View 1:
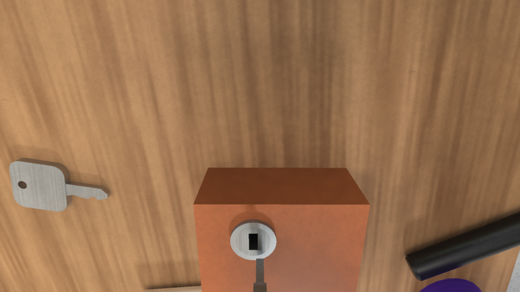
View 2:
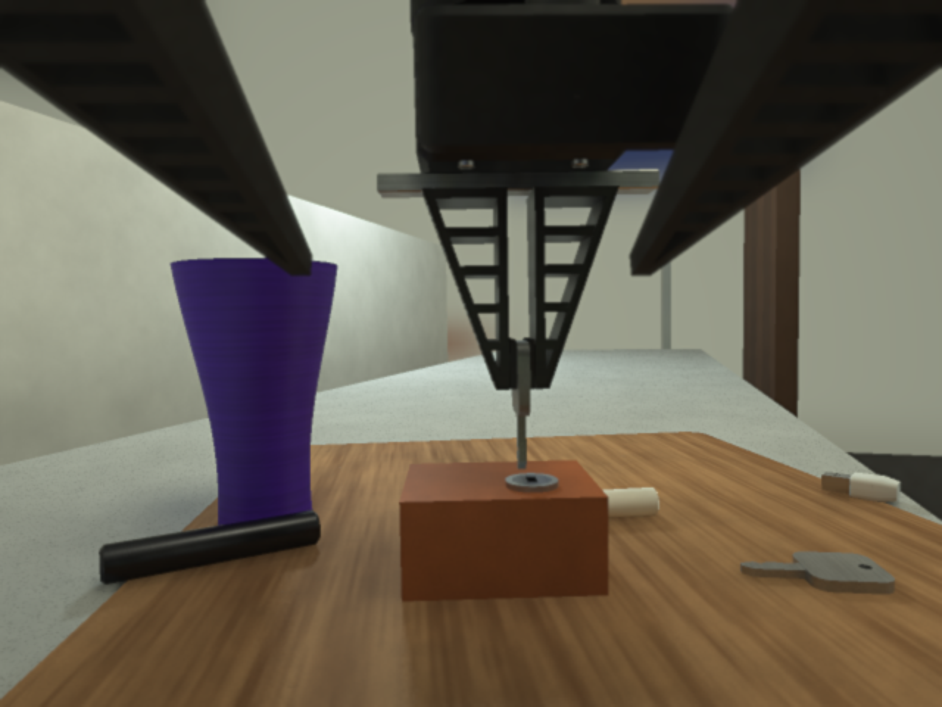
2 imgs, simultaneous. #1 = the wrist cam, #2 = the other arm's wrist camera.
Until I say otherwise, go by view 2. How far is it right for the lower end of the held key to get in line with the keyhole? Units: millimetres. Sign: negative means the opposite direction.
3
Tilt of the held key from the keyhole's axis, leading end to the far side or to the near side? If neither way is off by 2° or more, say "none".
none
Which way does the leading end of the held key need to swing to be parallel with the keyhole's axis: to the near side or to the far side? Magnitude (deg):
0°
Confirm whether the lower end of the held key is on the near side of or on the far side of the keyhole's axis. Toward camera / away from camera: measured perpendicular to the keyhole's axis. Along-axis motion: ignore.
Far side
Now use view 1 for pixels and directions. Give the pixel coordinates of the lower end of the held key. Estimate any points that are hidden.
(260, 260)
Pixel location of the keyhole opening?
(253, 241)
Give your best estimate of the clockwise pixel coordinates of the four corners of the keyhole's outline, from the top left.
(248, 233), (257, 233), (257, 250), (248, 250)
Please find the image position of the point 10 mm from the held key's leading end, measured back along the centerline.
(260, 282)
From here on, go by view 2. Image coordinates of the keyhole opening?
(531, 479)
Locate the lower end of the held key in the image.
(521, 468)
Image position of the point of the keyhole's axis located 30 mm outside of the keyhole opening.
(530, 387)
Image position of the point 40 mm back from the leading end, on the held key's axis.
(519, 348)
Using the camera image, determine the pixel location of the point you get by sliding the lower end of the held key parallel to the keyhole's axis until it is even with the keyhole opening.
(521, 474)
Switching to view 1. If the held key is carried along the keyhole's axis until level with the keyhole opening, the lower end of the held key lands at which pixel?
(260, 256)
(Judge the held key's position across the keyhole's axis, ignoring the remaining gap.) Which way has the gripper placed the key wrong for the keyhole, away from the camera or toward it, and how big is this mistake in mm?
Away from the camera, 7 mm.
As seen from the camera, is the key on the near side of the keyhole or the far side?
far
